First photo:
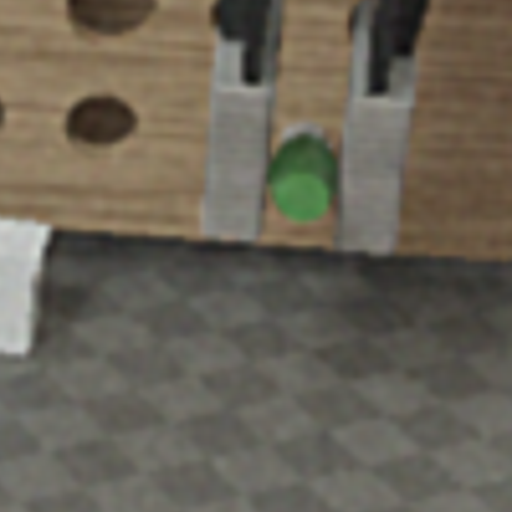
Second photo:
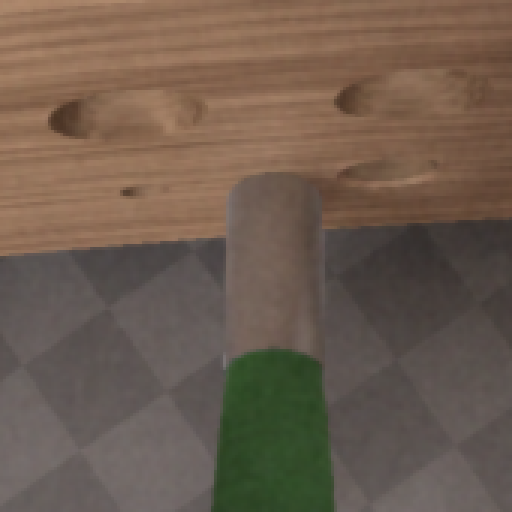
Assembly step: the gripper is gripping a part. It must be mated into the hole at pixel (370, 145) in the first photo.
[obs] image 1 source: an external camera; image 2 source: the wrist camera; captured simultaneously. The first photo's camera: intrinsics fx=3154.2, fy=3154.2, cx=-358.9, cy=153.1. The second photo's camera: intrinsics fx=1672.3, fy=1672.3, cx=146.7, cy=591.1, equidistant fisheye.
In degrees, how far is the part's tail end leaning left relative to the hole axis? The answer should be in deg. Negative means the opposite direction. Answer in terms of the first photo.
0.5

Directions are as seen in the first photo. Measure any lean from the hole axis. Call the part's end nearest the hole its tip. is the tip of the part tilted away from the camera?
yes

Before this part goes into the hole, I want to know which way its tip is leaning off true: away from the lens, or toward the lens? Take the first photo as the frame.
Away from the lens

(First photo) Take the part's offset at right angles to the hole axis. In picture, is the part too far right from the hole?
No

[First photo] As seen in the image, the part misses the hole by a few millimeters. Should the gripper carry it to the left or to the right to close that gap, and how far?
To the right, 10.1 mm
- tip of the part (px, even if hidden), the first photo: (305, 146)
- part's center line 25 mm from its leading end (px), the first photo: (304, 163)
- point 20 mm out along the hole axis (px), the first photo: (378, 204)
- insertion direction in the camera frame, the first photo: [0.14, -0.46, 0.88]
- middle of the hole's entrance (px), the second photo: (390, 172)
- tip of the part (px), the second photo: (274, 199)
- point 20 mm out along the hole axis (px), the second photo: (412, 400)
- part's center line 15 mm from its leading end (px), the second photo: (274, 347)
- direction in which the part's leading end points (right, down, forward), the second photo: [0.04, -0.92, 0.38]
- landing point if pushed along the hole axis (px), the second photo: (272, 181)
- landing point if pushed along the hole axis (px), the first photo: (304, 141)
